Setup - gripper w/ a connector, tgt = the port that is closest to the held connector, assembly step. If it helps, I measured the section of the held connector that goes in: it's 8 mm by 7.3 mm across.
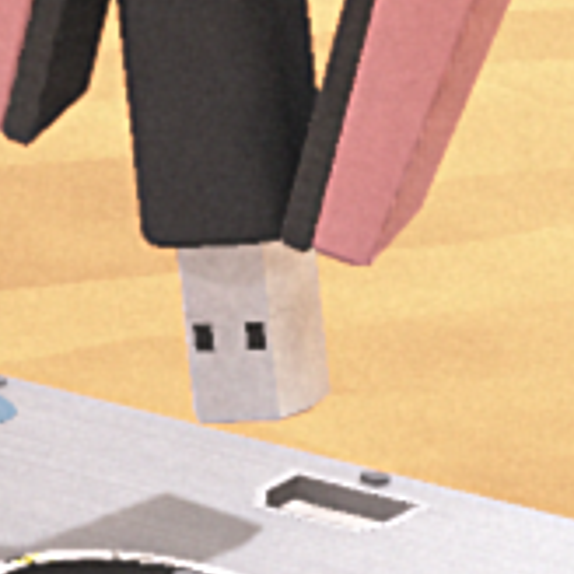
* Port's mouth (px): (332, 503)
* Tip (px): (255, 410)
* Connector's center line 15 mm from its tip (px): (232, 184)
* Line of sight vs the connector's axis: 78°
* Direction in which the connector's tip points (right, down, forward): [0.12, 0.98, 0.16]
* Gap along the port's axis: 5.5 mm
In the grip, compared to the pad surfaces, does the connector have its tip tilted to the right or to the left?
Right
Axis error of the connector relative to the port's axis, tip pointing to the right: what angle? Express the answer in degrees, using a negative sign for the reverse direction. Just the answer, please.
13
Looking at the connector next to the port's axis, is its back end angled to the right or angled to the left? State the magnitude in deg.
13° left
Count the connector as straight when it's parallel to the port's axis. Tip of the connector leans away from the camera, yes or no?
No
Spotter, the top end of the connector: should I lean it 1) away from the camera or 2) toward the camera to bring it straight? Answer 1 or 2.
2
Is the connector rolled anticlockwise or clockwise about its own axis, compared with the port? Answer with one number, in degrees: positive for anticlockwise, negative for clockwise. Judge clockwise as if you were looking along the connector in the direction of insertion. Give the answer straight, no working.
7
